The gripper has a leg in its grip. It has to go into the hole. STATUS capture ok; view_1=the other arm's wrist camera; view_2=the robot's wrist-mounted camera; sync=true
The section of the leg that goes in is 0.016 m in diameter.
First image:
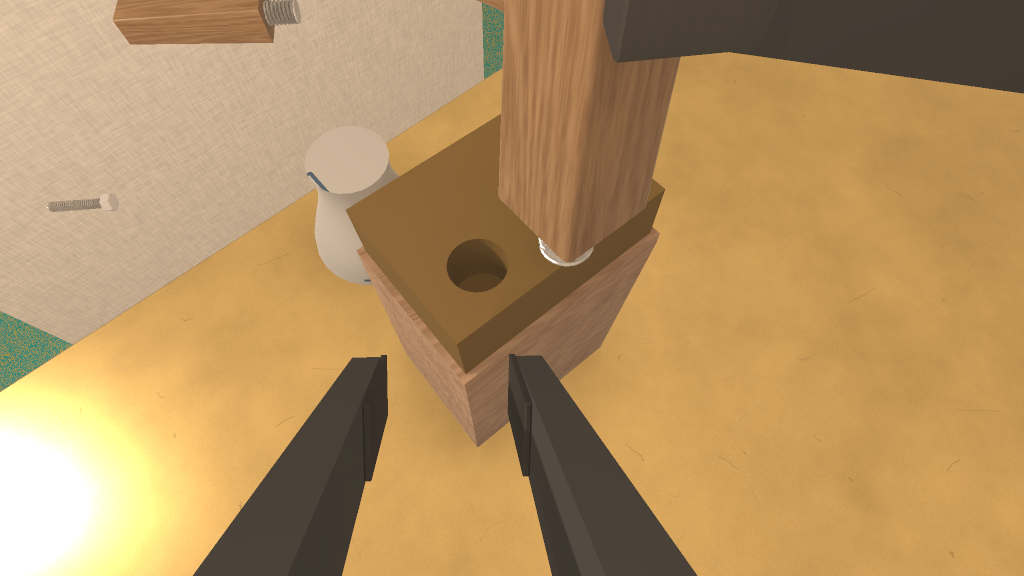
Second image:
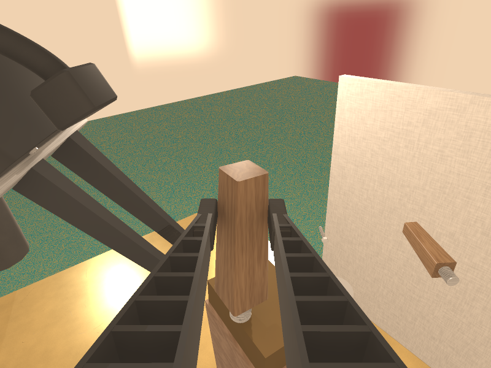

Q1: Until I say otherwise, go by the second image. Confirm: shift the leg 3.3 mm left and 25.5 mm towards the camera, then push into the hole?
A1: No. That move goes the wrong way. Move the leg 3.3 mm left and 25.5 mm away from the camera. Then guide it straight in.
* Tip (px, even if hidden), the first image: (565, 243)
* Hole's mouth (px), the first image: (477, 264)
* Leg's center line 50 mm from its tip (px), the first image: (583, 110)
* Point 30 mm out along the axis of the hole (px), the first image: (467, 200)
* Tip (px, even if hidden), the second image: (240, 314)
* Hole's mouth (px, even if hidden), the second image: (235, 287)
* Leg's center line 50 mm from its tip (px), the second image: (241, 260)
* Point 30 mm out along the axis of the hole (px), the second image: (235, 257)
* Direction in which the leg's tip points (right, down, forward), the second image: [-0.02, 0.88, 0.47]
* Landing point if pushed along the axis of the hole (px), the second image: (240, 314)
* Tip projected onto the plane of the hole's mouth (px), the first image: (565, 244)

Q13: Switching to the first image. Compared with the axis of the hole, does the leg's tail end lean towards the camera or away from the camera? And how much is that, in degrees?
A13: Away, 1°

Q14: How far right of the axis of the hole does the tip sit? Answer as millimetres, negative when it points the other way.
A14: 25.0

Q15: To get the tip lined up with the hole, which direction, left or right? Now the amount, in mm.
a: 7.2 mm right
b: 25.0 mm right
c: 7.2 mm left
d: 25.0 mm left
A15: d
